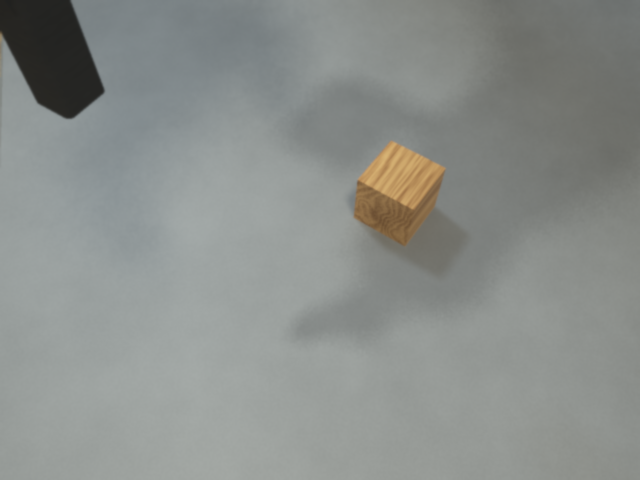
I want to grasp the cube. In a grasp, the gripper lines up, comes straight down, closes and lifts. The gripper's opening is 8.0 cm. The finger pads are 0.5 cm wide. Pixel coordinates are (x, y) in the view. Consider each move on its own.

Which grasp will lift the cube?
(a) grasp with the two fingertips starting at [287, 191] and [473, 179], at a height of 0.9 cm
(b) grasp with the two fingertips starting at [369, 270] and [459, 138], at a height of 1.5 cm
(b)

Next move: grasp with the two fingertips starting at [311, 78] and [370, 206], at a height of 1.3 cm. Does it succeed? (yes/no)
no

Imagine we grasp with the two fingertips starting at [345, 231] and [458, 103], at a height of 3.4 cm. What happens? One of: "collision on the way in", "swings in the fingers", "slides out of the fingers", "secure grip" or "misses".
misses
